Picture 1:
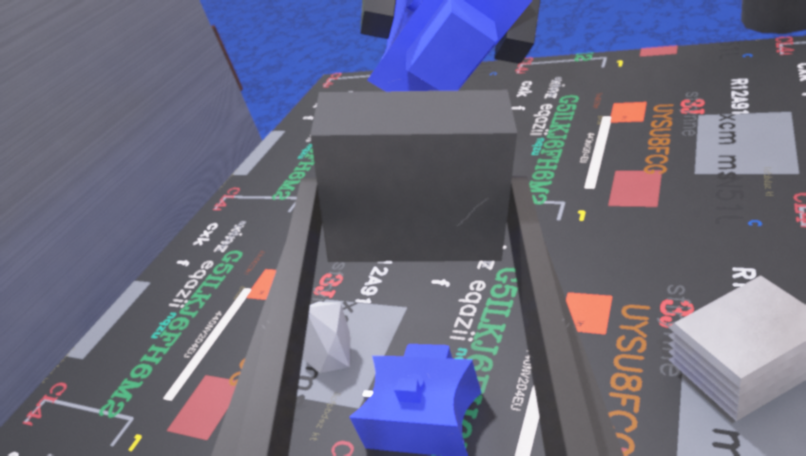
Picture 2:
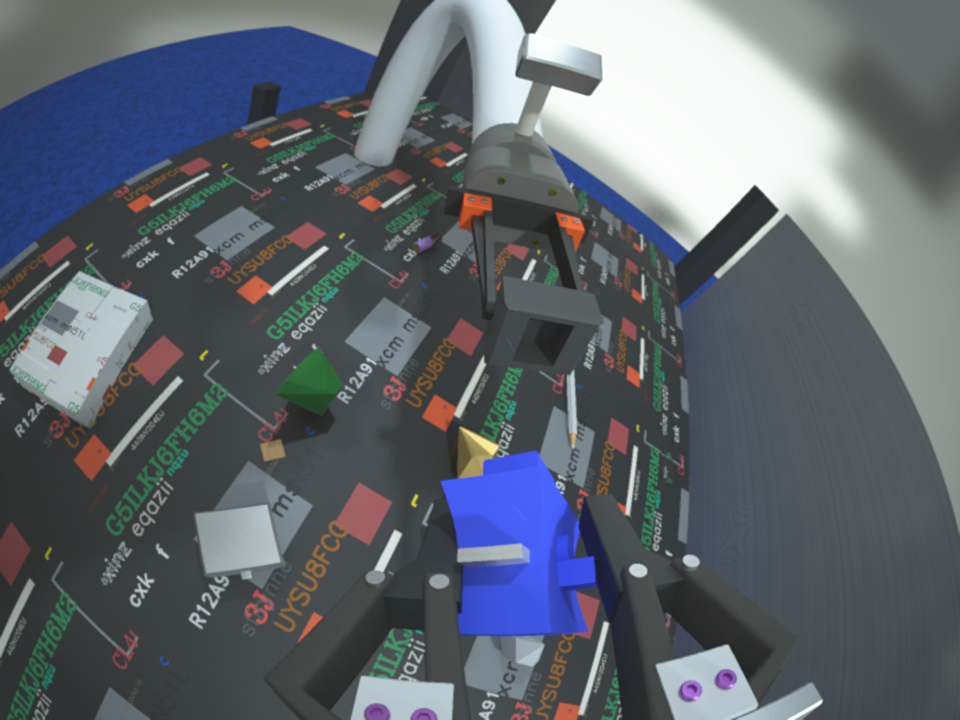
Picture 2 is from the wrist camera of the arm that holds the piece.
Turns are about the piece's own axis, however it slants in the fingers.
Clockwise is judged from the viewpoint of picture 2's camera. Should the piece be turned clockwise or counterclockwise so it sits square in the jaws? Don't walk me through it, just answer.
clockwise
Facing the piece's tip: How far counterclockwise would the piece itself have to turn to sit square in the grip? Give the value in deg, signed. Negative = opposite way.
23
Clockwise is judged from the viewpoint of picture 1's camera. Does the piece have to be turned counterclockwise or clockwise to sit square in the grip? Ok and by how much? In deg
23 degrees counterclockwise
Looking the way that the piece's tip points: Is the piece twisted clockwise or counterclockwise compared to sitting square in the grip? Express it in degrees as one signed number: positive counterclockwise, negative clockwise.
23
